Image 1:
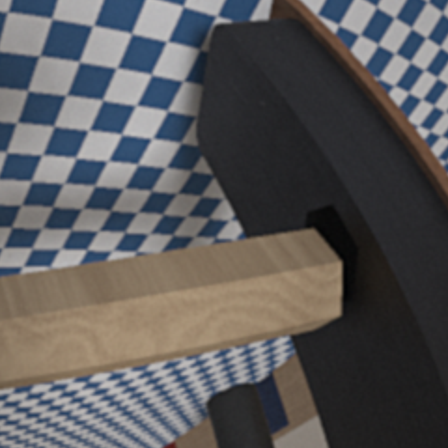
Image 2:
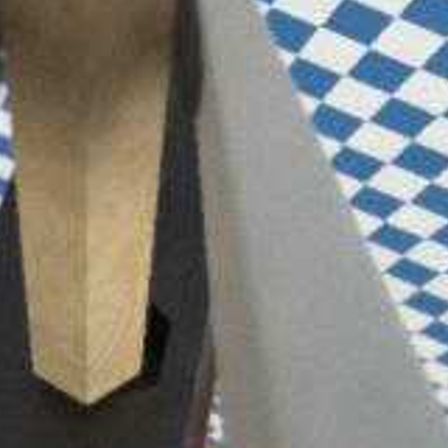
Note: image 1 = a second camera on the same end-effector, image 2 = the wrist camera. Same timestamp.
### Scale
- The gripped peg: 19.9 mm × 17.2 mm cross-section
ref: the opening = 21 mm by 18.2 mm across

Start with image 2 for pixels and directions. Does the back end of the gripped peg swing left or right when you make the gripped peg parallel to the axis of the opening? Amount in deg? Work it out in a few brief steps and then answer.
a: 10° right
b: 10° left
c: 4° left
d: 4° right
Tip at (86, 340)
50 mm back along its center line: (86, 176)
If it were straight, that would be at (58, 170)
The difference has a component of 27.1 px right
At about 7.69 px/mm, that's 27.1 / 7.69 = 3.5 mm
Its back end leans asin(3.5 / 50) = 4° that way, so its tip points left
Answer: c
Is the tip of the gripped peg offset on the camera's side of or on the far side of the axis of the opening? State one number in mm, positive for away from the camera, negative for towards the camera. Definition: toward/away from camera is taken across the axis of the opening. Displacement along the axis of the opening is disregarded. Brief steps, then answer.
Image 2: tip at (86, 340), opening at (113, 338)
Image 1: tip at (314, 280), opening at (328, 254)
Let g be the gap along the axis, d the offset away from image 2's camera, and s the offset to the right in image 2
s ≈ -4.4 mm
In image 2 it looks 0.3 mm out along the axis: 0.4 g + 0.91 d + 0.03 s = 0.3
In image 1 it looks 4.0 mm out along the axis: 0.82 g + 0.45 d - 0.35 s = 4.0
Solving: g = 3.6 mm, d = -1.1 mm
Answer: -1.1
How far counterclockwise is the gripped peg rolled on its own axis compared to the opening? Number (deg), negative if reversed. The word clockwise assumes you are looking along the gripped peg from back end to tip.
16
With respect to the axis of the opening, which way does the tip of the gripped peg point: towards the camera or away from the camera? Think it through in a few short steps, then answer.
If it were straight, the gripped peg would be seen about 24° from end-on
It's seen about 23° from end-on
Its back end leans 24 - 23 = 1° towards the camera, so its tip points away from the camera
Answer: away
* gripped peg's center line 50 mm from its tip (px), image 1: (82, 322)
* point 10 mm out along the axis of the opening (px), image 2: (109, 311)
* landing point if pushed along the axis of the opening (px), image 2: (88, 350)
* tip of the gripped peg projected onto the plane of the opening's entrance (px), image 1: (328, 276)
